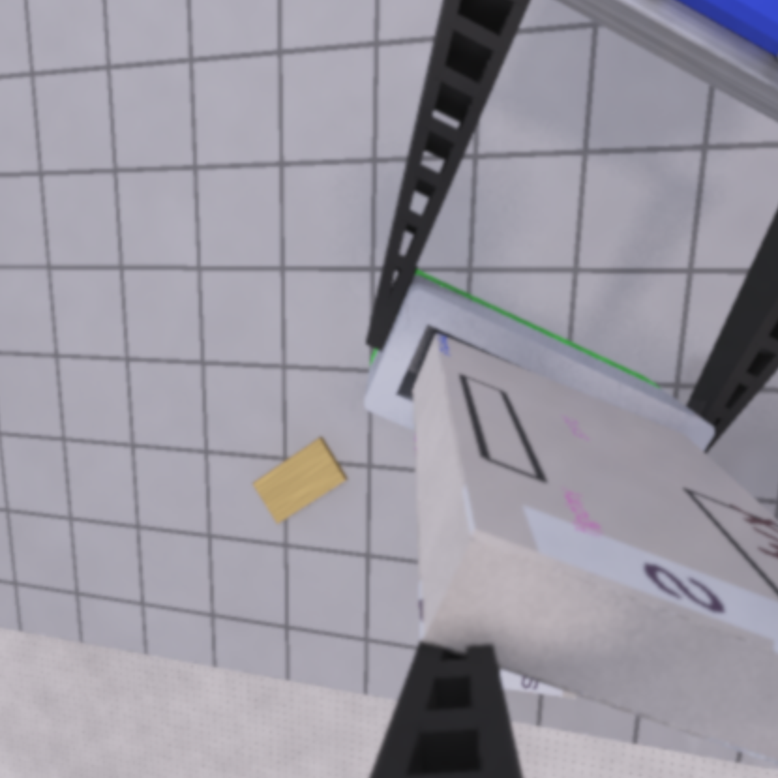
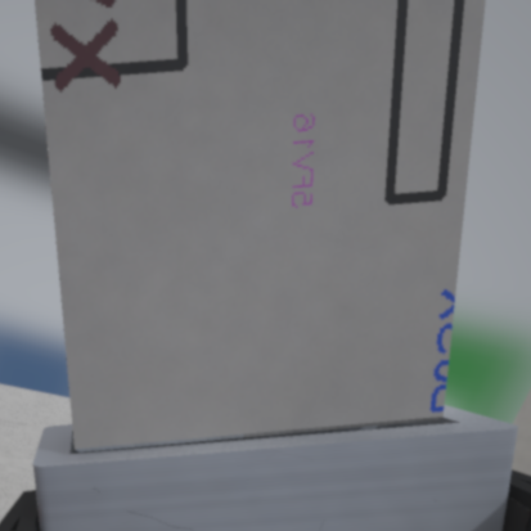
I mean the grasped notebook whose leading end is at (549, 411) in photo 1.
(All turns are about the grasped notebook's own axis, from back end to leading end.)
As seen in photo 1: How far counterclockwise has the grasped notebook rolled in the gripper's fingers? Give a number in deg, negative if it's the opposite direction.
-27

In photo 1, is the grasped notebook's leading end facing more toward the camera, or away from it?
Away

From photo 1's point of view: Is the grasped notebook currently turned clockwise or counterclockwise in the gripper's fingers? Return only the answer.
Clockwise

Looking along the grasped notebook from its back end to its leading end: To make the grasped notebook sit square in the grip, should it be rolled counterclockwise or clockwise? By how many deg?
27° counterclockwise
